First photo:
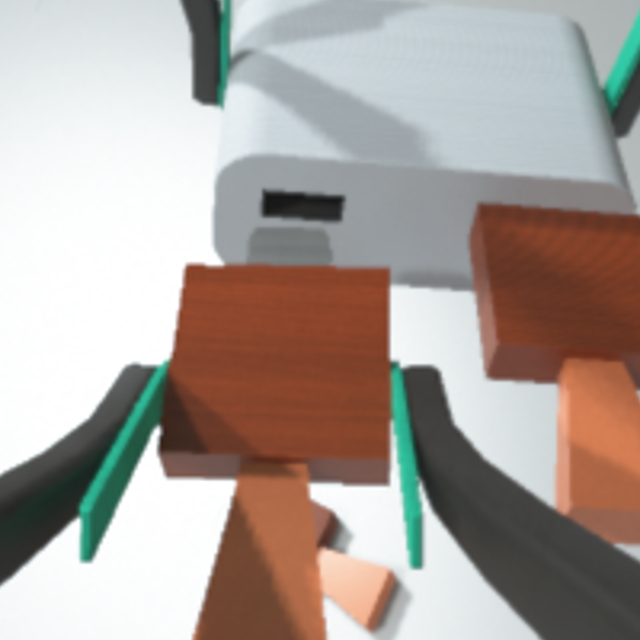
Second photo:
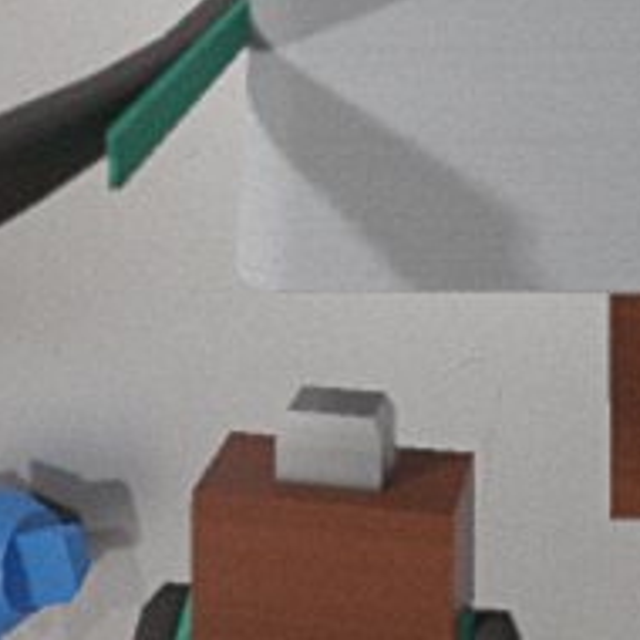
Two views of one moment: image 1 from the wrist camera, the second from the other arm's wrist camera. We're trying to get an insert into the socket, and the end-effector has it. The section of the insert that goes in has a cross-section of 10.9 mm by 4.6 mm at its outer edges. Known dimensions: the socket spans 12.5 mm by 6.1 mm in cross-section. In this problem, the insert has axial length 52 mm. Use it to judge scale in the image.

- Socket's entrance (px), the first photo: (302, 206)
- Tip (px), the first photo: (291, 235)
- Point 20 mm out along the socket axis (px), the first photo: (297, 320)
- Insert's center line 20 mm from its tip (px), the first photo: (281, 376)
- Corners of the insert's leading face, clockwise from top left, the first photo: (257, 226), (323, 228), (324, 243), (259, 242)
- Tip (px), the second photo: (337, 401)
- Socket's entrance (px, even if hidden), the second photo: (373, 250)
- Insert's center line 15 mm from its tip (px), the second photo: (335, 551)
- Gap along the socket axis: 11.6 mm
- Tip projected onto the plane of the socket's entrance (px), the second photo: (341, 278)
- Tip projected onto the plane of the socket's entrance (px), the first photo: (294, 173)
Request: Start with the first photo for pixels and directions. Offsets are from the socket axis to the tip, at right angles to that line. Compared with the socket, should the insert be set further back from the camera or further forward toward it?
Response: Further back
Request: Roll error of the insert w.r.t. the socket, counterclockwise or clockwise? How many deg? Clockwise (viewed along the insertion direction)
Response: 6 degrees counterclockwise
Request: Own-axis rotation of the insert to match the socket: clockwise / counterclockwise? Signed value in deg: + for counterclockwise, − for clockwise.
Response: -6
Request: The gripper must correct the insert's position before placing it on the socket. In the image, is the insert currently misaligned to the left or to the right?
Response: To the left
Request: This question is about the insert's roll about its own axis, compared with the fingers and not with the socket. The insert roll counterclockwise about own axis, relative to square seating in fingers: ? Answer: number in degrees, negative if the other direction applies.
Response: 0
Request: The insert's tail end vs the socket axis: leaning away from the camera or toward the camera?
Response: Away
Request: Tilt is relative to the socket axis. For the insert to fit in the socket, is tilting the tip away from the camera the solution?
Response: Yes
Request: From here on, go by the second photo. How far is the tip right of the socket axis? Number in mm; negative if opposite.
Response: -3.3
